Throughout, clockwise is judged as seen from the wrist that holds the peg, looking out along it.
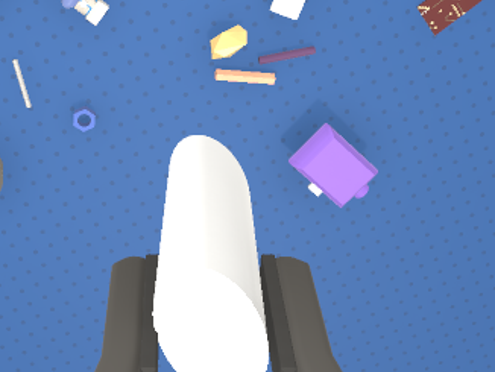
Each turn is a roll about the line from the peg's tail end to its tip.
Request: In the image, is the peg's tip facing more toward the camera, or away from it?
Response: Away
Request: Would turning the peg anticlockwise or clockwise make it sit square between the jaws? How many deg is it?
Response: 20 deg clockwise
